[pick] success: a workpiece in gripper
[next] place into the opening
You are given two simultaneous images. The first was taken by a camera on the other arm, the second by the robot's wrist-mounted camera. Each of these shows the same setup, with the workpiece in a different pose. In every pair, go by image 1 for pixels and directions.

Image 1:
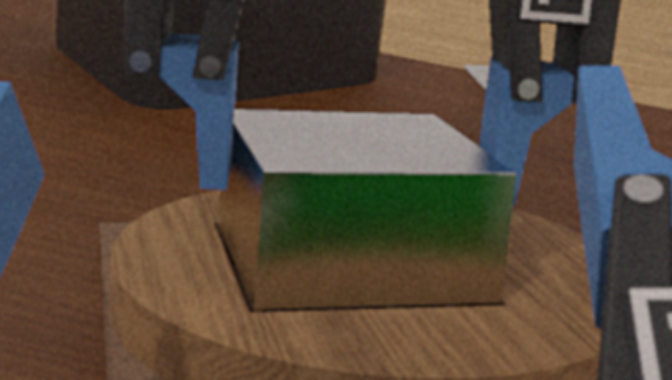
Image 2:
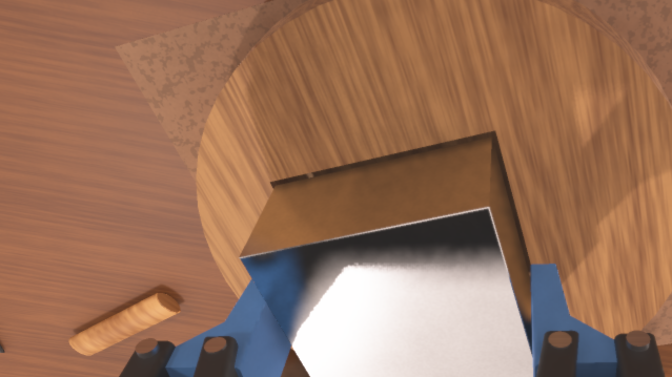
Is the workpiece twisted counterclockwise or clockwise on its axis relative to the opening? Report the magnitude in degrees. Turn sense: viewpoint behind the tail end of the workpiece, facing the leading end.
0°
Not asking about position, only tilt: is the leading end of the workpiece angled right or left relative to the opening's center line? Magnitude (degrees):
0°
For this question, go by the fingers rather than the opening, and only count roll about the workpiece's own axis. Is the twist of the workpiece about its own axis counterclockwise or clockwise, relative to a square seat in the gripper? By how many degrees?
Counterclockwise, 11°
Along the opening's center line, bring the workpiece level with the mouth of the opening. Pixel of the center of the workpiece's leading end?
(349, 261)

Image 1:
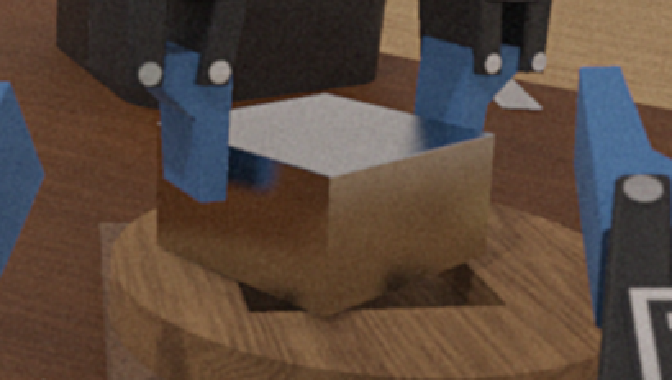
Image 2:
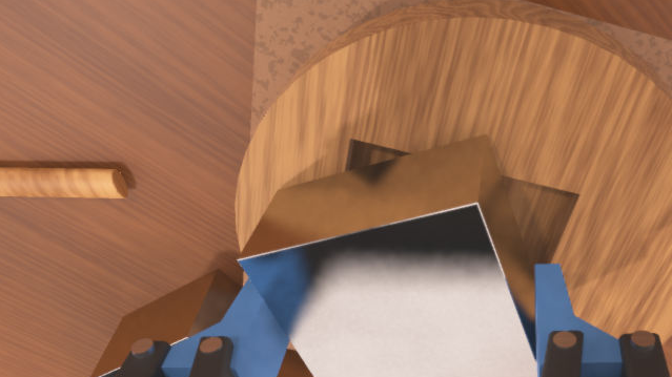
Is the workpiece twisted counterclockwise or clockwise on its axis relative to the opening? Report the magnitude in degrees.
Counterclockwise, 33°
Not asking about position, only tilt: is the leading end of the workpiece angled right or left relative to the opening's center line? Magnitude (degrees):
Right, 2°
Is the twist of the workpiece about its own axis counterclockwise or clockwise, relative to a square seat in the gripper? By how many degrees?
Counterclockwise, 14°
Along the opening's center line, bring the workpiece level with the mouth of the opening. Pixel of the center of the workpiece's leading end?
(321, 258)

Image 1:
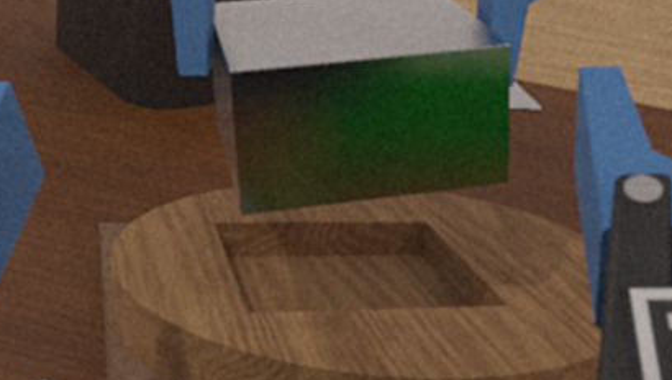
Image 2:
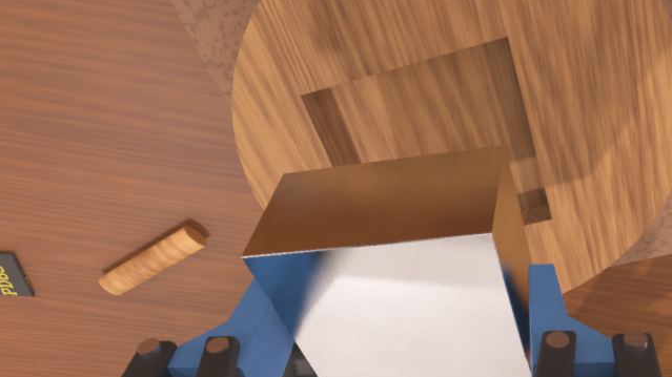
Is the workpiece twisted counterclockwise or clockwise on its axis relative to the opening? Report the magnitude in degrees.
Clockwise, 3°
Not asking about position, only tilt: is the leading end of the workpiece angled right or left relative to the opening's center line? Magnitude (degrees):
Right, 7°
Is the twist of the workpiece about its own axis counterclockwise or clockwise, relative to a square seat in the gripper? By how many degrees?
Counterclockwise, 9°
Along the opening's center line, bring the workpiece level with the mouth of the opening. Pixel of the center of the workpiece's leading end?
(340, 273)

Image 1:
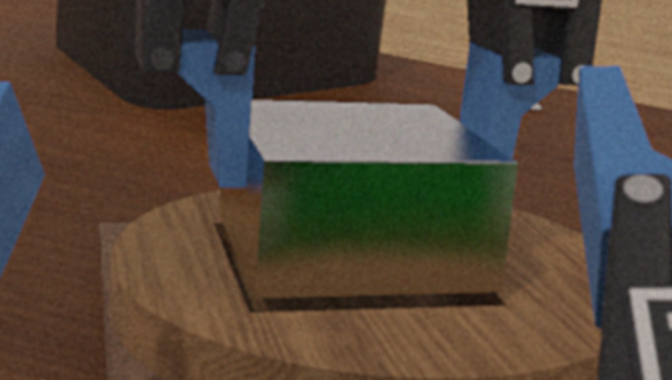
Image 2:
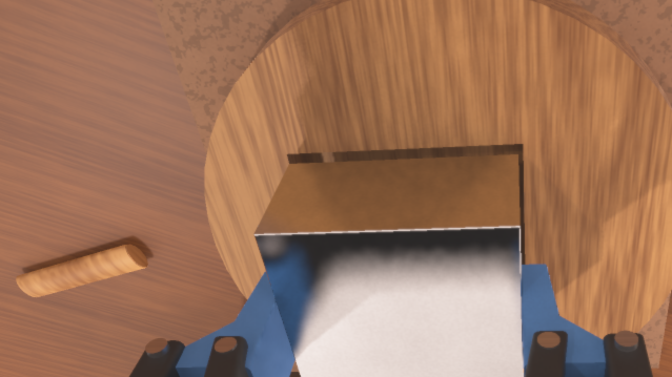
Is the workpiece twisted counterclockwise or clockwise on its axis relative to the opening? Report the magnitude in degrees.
0°
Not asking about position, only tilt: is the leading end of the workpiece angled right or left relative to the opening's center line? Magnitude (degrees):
0°
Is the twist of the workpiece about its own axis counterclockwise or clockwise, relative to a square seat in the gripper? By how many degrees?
0°
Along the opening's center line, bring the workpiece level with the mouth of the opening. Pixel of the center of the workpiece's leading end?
(349, 261)

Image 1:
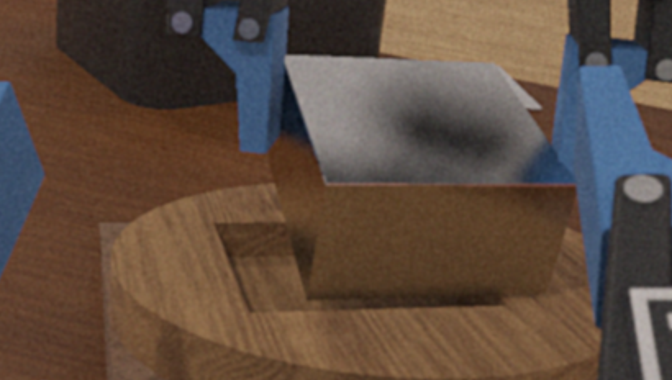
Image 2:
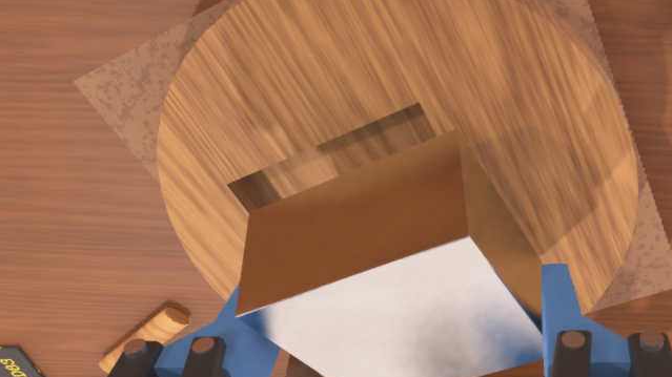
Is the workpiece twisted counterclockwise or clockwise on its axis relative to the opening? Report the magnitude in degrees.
0°
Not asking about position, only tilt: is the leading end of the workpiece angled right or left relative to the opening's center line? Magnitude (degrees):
Left, 5°
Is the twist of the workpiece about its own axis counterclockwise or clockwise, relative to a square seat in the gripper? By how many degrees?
Counterclockwise, 20°
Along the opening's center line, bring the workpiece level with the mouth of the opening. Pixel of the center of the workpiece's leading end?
(394, 259)
